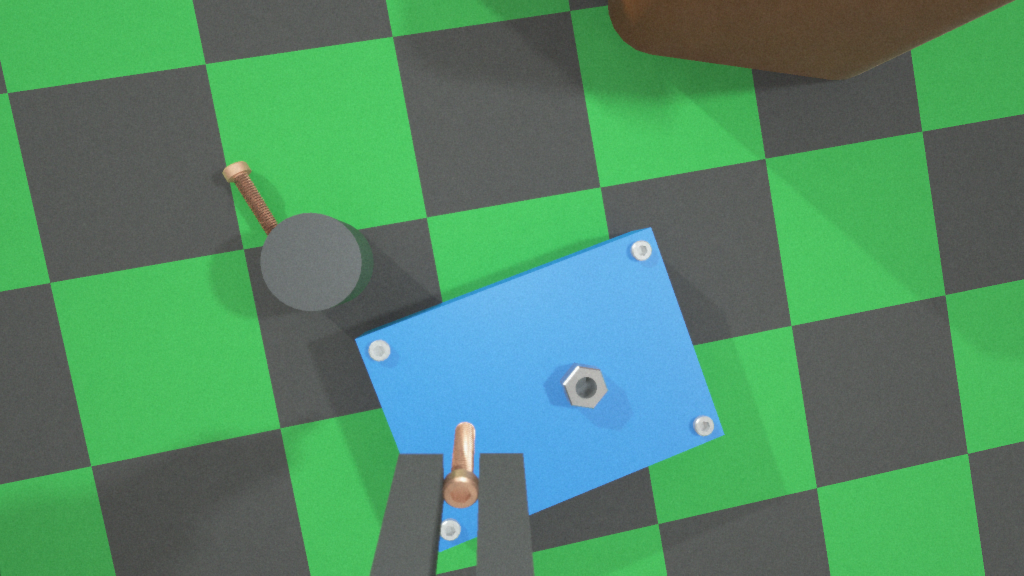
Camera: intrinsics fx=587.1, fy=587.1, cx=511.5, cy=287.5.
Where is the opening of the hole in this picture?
[586, 387]

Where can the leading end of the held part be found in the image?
[465, 430]

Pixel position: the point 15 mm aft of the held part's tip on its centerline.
[462, 468]

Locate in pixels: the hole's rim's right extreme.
[597, 387]

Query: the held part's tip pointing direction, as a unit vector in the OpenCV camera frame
[-0.04, -0.33, 0.94]

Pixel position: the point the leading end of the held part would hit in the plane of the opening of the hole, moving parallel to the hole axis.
[463, 406]

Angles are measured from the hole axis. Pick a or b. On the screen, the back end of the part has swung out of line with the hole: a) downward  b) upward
a

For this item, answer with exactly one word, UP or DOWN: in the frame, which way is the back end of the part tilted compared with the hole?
DOWN

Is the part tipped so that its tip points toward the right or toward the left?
Its tip points toward the right.

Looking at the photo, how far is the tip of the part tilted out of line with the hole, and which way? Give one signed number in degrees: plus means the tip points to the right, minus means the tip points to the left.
3°

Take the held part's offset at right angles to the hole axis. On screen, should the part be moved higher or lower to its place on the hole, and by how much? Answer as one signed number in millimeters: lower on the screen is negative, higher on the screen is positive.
+4.6 mm

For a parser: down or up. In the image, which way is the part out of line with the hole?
down

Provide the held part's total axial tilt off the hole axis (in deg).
18
